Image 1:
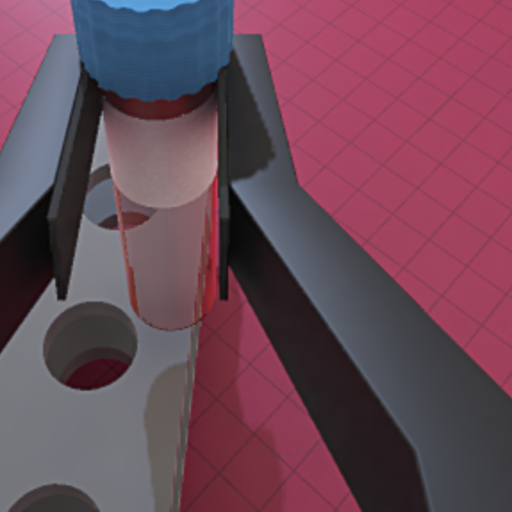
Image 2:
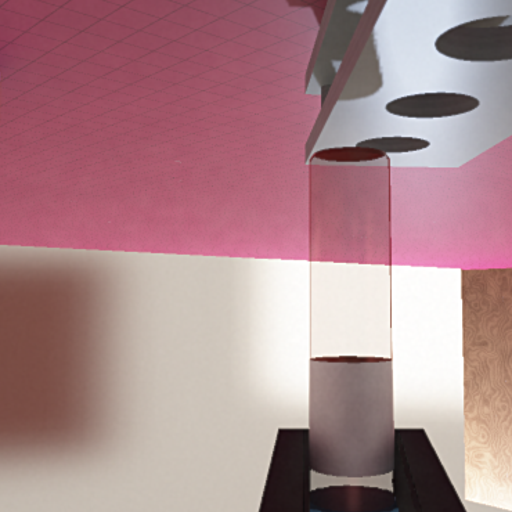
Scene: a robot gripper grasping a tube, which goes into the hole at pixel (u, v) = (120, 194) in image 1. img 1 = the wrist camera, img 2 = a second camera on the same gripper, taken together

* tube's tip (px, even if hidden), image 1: [172, 293]
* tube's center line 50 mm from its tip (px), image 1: [158, 76]
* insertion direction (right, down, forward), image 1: [0.00, 0.68, 0.74]
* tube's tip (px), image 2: [349, 154]
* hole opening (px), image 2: [392, 145]
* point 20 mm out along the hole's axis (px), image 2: [393, 244]
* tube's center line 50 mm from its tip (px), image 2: [351, 464]
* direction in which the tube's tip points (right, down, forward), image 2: [0.00, -0.99, 0.11]
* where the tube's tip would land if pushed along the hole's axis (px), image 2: [349, 114]
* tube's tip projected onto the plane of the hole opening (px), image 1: [173, 314]
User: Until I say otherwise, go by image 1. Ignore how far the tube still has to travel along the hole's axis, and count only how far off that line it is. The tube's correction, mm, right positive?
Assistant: -7 mm
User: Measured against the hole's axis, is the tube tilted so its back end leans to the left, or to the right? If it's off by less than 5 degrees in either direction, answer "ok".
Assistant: ok
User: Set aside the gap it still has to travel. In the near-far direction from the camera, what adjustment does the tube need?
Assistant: Move it farther from the camera.
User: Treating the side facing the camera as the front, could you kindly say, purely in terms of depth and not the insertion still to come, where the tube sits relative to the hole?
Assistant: In front of it
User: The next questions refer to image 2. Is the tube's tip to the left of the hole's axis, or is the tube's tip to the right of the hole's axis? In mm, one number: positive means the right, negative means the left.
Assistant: -8
